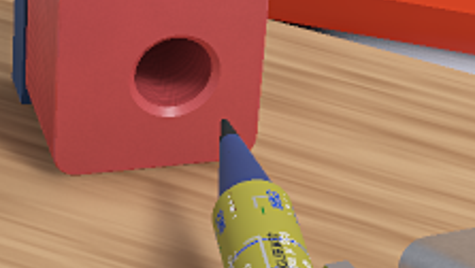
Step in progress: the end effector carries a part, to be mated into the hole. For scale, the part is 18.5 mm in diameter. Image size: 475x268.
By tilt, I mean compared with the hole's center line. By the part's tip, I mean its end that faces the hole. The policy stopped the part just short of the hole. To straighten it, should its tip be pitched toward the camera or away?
Its tip should be pitched toward the camera.
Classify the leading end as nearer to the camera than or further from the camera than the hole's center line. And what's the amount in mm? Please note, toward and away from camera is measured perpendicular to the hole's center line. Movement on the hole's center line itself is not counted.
further, 3.2 mm
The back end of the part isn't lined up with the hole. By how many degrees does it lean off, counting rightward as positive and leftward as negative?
-5°
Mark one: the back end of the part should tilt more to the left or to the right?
right
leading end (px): (224, 121)
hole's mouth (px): (175, 76)
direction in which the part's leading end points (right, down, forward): [-0.22, -0.42, 0.88]
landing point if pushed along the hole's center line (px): (200, 75)
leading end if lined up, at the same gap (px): (198, 123)
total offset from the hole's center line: 6.6 mm
